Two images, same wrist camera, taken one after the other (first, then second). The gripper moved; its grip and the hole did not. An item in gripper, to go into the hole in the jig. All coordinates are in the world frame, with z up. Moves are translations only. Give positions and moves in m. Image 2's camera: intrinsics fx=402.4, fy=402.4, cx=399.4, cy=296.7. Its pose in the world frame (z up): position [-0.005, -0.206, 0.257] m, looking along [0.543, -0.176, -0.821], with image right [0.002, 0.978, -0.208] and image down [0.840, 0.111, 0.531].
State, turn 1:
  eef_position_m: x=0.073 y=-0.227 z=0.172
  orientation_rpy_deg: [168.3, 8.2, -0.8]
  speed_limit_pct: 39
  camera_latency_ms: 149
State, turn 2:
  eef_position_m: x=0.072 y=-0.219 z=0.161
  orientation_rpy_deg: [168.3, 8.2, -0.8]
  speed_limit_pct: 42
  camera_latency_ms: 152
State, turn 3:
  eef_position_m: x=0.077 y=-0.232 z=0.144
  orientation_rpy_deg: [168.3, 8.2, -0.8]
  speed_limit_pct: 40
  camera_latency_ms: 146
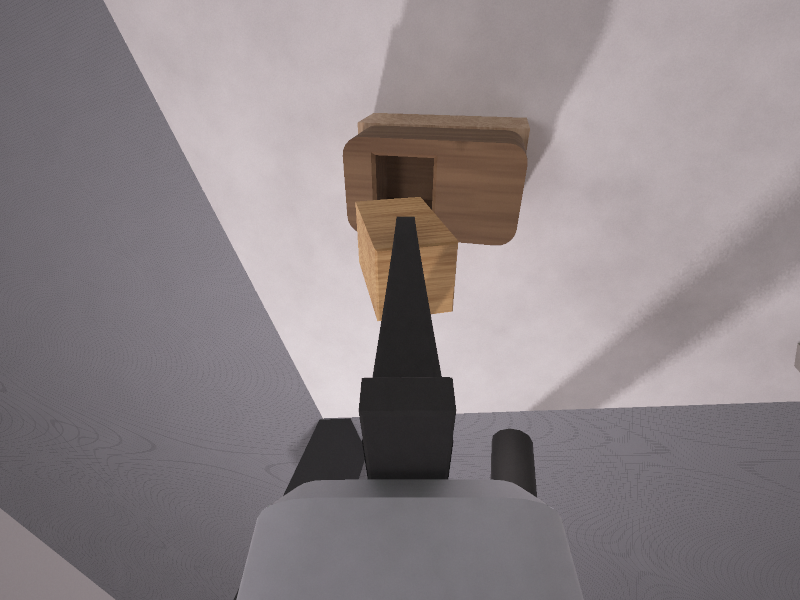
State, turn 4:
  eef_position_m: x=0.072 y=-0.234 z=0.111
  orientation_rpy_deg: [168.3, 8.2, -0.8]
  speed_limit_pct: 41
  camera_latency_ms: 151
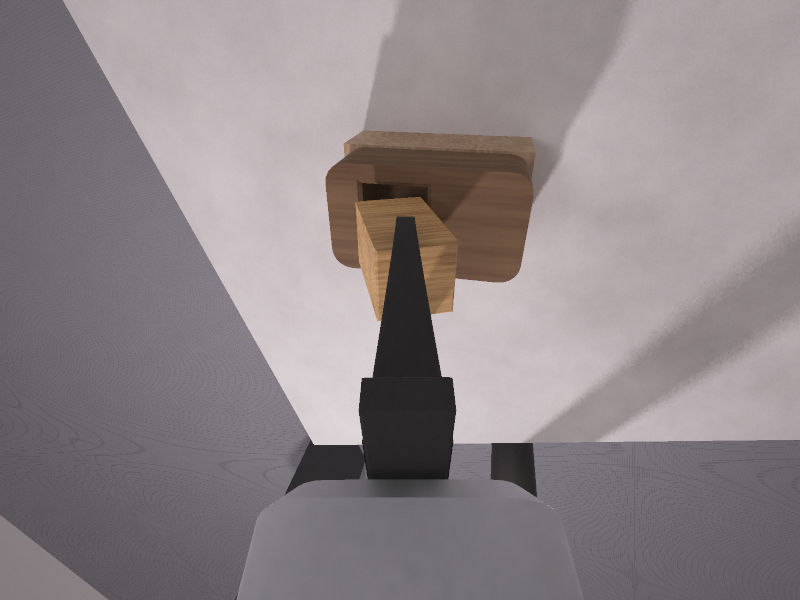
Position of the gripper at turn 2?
x=0.072 y=-0.219 z=0.161

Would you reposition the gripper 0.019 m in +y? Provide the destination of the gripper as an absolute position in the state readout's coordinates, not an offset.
x=0.072 y=-0.215 z=0.111
